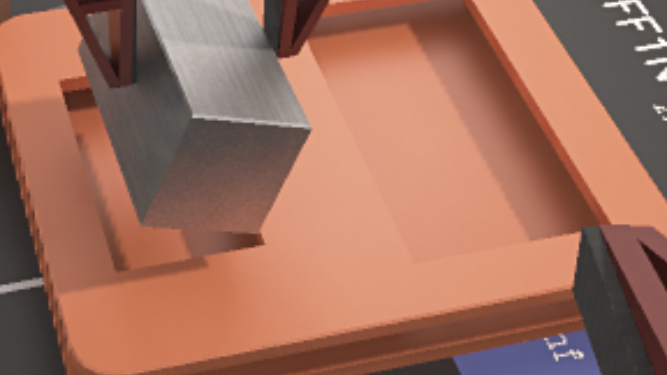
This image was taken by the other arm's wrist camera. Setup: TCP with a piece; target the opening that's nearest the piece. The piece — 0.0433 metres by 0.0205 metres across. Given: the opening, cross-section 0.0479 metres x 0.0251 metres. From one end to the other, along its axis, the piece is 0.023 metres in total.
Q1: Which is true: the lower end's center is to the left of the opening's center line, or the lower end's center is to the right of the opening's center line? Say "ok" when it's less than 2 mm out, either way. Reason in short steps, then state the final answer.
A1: Lower end at (163, 139), opening at (156, 158)
Gap along the axis ≈ 9.7 mm
Pushed straight in, it lands at (163, 180)
Its miss has a component of 6.7 px to the right
Scale that way ≈ 5.83 px/mm
Offset = 6.7 / 5.83 = 1.1 mm
Answer: ok
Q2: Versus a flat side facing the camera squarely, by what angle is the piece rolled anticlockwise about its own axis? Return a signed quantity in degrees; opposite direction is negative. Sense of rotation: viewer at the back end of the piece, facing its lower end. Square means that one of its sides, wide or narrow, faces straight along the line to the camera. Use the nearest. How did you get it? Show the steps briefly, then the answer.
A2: Across its lower end, its midline runs from (106, 134) to (218, 144)
Square to the camera, that would run from (107, 114) to (219, 164)
So it's rolled about 31° anticlockwise
Answer: +31
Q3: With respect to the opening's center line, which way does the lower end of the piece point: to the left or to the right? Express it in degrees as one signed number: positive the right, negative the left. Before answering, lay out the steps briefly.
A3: Lower end at (163, 139)
20 mm back along its center line: (205, 46)
If it were straight, that would be at (163, 48)
The difference has a component of 41.5 px to the right
At about 6.3 px/mm, that's 41.5 / 6.3 = 6.6 mm
Its back end leans asin(6.6 / 20) = 19° that way, so its lower end points to the left
Answer: -19
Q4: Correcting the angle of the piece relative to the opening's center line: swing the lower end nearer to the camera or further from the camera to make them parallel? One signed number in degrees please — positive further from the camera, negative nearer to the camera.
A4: +5
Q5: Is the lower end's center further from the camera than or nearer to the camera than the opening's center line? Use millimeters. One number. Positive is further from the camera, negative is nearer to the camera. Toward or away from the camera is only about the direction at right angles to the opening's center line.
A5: -5.5
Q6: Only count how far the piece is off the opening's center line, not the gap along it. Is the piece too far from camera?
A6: No
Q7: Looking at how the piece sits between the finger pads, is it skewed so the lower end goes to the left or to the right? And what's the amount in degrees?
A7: left, 20°
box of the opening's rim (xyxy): [58, 59, 265, 272]
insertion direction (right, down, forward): [-0.01, 0.75, 0.67]
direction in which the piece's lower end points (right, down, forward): [-0.34, 0.76, 0.55]
